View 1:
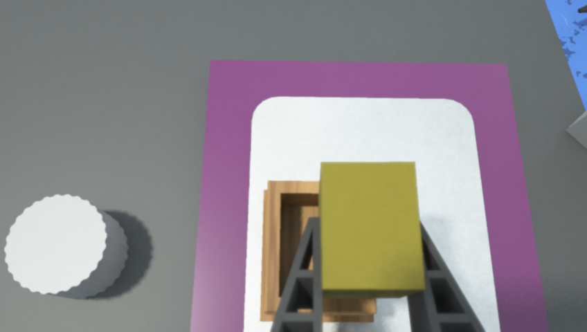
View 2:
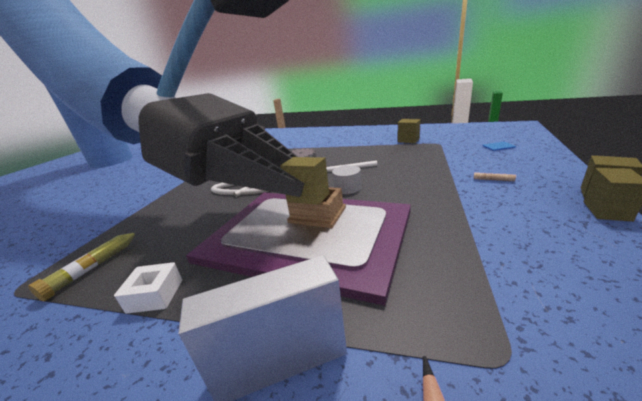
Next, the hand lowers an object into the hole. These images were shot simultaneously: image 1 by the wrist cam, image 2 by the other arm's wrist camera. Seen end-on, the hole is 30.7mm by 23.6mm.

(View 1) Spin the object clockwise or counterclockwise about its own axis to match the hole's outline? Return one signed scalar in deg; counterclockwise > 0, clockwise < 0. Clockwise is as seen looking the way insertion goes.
0
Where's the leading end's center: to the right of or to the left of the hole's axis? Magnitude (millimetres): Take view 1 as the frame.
11 mm right
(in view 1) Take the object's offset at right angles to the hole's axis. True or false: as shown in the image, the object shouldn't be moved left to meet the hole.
False
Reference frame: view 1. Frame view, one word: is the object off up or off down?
down
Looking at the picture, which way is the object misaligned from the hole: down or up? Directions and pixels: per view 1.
Down
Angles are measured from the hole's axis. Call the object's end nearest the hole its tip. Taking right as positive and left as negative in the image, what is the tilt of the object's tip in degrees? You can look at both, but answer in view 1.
3°
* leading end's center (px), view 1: (357, 245)
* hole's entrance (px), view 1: (319, 243)
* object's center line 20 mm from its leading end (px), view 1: (365, 232)
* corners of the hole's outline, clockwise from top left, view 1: (280, 192), (358, 193), (362, 298), (278, 297)
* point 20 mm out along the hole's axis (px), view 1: (325, 229)
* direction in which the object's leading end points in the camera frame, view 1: [0.03, 0.32, 0.95]
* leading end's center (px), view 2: (308, 197)
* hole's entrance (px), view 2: (314, 194)
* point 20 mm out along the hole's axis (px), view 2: (311, 172)
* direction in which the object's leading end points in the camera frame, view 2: [0.10, 0.90, 0.43]
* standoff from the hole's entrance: 2 mm
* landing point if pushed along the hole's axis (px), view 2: (308, 199)
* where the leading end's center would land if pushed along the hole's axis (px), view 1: (356, 246)
